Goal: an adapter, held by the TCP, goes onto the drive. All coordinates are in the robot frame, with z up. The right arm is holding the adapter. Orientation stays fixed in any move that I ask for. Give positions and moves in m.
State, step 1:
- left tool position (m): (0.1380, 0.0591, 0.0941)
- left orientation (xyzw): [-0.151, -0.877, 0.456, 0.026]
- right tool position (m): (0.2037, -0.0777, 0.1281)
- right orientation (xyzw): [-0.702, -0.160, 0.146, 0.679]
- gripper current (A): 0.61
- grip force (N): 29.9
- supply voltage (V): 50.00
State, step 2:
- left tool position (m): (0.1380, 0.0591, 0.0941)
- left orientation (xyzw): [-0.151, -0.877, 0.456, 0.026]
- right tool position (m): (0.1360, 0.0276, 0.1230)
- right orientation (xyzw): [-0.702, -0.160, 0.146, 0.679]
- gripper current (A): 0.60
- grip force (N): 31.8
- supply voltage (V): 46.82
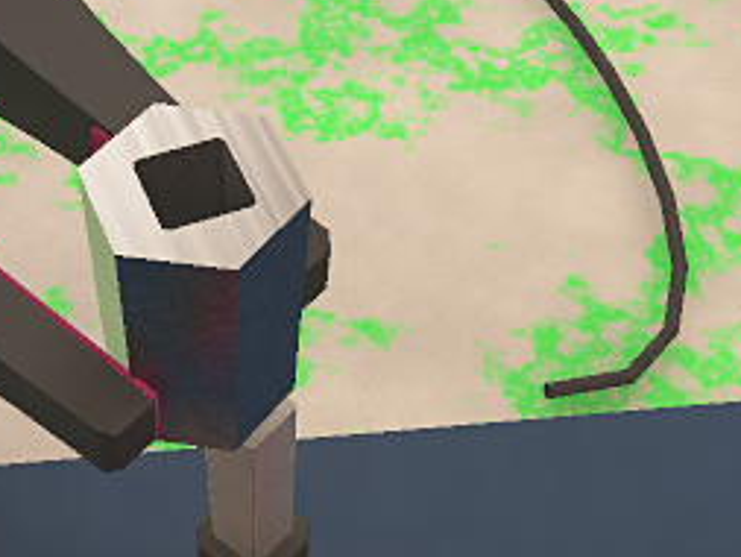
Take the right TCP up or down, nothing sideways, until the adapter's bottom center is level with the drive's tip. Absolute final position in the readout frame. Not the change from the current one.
(0.1360, 0.0276, 0.1122)
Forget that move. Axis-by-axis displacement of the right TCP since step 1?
(-0.0677, 0.1053, -0.0051)
